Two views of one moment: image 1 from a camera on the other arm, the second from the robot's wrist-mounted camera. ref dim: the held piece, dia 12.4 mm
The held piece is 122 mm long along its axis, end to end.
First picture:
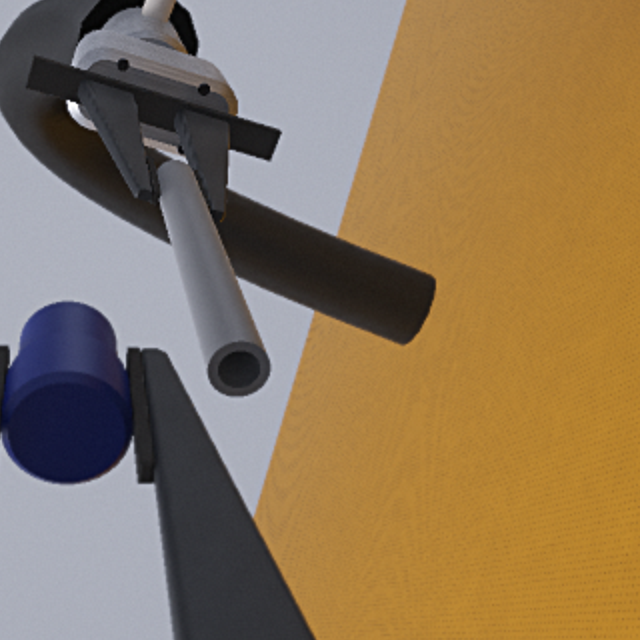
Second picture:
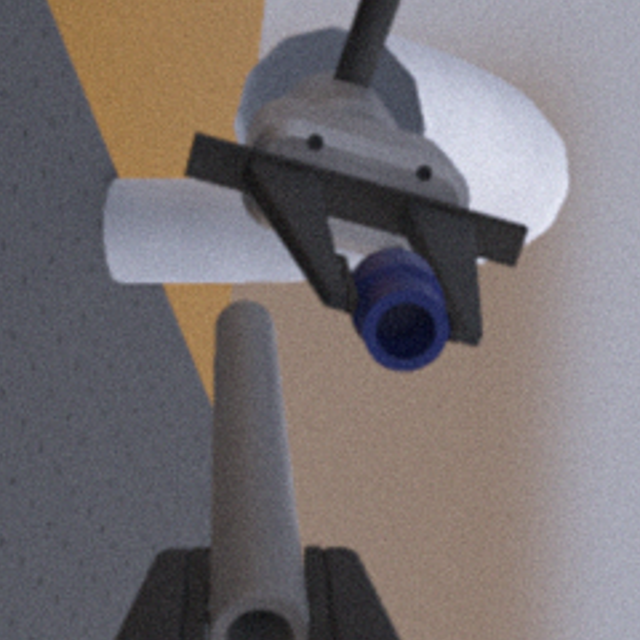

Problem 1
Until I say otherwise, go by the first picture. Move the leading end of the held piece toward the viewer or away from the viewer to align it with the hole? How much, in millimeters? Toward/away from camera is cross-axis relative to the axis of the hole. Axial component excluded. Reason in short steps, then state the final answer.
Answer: The first picture: leading end at (239, 369), hole at (68, 345)
The second picture: leading end at (244, 329), hole at (406, 331)
Let g be the gap along the axis, d the offset away from the first picture's camera, and s the offset to the right in the first picture
s ≈ 31.4 mm
In the first picture it looks -4.2 mm out along the axis: 0.46 g - 0.87 d + 0.17 s = -4.2
In the second picture it looks -12.4 mm out along the axis: 0.33 g + 0.63 d - 0.71 s = -12.4
Solving: g = 4.5 mm, d = 13.3 mm
=> Toward, 13.3 mm
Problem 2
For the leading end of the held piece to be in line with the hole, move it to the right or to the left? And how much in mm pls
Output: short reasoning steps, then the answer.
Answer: Leading end at (239, 369), hole at (68, 345)
Gap along the axis ≈ 4.7 mm
Pushed straight in, it lands at (242, 381)
Its miss has a component of 166.9 px to the right
Scale that way ≈ 5.31 px/mm
Offset = 166.9 / 5.31 = 31.4 mm
=> Left, 31.4 mm
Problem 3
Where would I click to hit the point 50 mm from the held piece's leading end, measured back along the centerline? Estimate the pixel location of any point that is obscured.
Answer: (204, 269)
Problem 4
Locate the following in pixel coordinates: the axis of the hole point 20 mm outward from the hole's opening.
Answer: (68, 300)
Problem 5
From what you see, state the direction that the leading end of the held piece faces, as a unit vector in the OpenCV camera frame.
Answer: [0.01, 0.40, -0.92]
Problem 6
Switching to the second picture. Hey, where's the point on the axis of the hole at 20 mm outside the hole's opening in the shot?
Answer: (418, 362)
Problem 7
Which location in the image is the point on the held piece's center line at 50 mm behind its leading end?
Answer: (249, 418)
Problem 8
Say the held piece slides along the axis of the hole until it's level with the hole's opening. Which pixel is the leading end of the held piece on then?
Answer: (244, 322)
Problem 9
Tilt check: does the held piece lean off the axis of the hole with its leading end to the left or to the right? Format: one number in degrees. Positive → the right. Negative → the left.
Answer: -1
